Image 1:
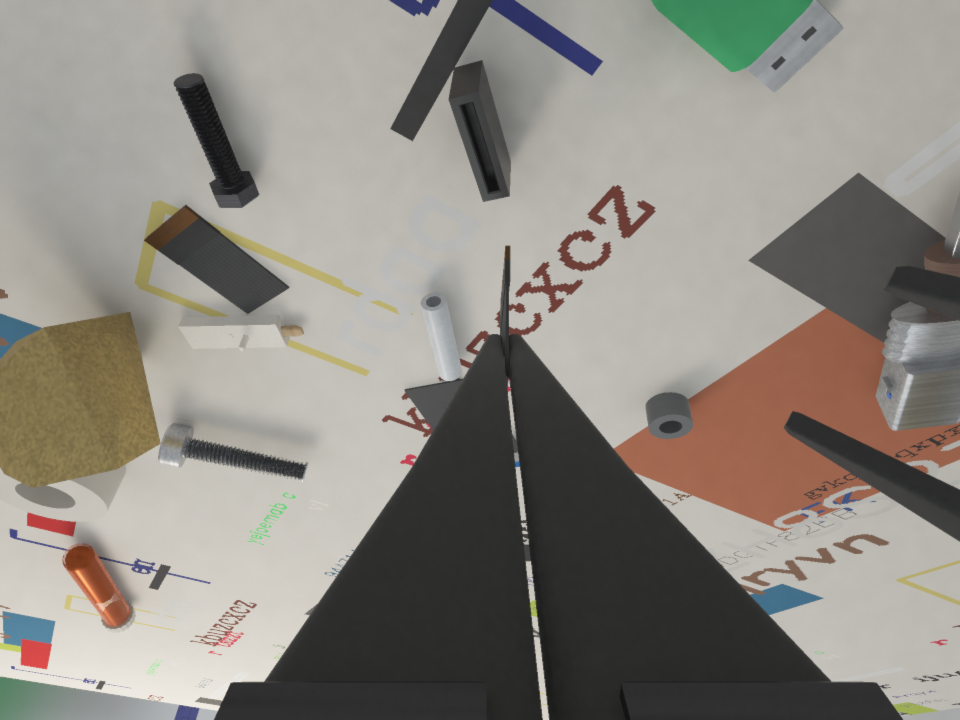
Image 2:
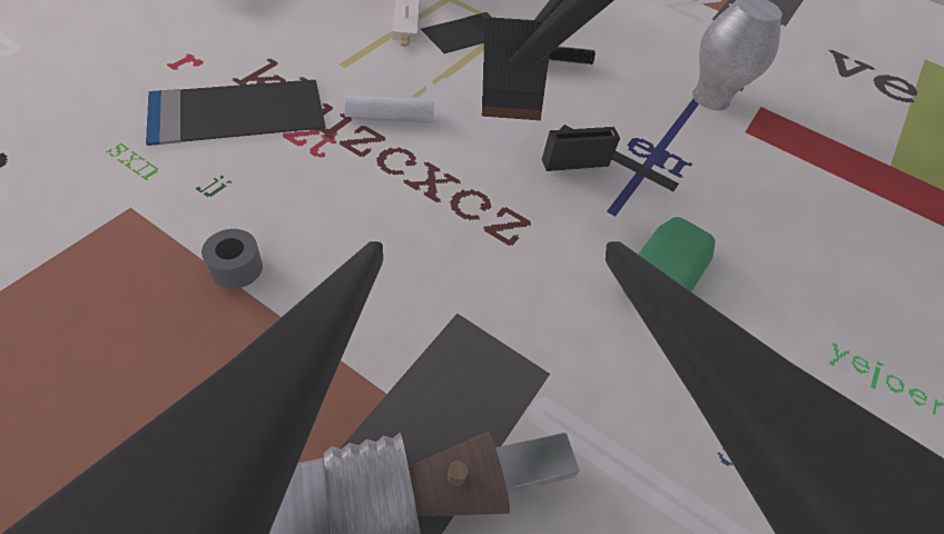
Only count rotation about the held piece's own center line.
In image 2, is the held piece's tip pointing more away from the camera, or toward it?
Away
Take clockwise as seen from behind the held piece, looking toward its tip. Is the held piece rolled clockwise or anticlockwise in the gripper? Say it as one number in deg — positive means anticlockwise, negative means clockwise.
-2
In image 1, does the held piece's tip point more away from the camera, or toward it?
Away
